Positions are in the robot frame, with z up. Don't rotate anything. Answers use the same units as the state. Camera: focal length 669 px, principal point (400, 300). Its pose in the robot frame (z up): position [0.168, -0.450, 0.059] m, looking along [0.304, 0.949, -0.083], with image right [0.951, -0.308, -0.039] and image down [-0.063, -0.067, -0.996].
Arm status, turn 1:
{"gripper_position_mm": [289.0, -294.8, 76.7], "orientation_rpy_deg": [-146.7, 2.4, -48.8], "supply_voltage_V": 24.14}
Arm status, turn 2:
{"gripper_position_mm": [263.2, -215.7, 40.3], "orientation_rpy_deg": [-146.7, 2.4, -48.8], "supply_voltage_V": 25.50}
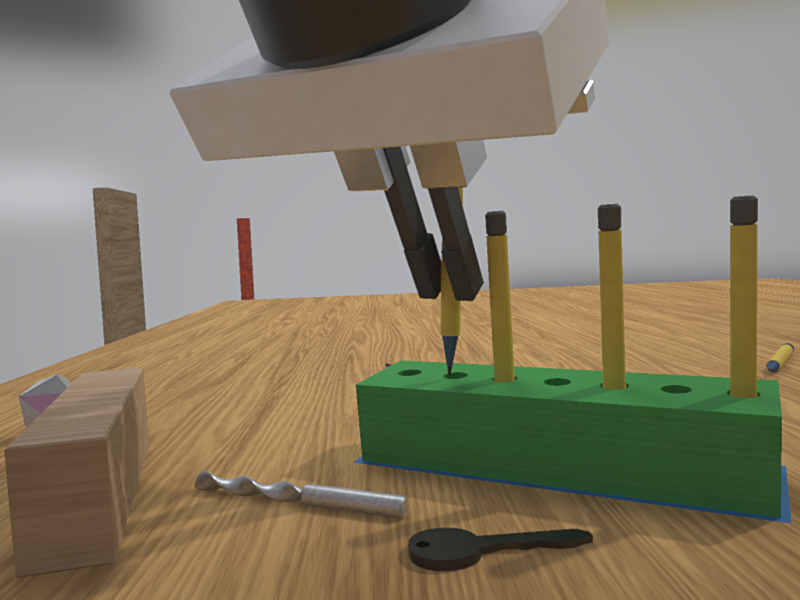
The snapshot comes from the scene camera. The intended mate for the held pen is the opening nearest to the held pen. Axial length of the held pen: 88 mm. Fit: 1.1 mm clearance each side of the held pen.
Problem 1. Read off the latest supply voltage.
25.50 V

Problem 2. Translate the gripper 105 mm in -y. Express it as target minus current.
[0.0, -105.0, 0.0]

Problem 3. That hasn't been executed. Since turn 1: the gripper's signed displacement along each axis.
[-25.8, 79.1, -36.4]
